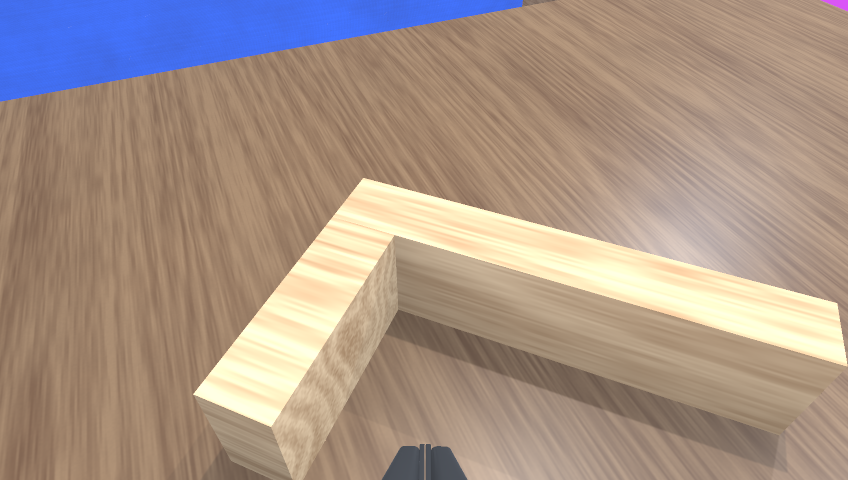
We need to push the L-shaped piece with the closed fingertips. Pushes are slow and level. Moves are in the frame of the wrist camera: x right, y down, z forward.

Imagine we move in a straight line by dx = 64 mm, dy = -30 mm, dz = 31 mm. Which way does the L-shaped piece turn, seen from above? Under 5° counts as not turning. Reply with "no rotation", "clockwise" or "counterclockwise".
counterclockwise

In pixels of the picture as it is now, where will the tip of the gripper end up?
[673, 296]

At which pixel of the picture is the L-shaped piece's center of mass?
[483, 310]

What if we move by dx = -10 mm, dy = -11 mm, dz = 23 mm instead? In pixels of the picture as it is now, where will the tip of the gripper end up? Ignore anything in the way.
[384, 379]

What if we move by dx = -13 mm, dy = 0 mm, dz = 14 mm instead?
[366, 436]

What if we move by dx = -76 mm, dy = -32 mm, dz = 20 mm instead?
[105, 294]

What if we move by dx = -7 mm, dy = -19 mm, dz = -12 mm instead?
[387, 382]
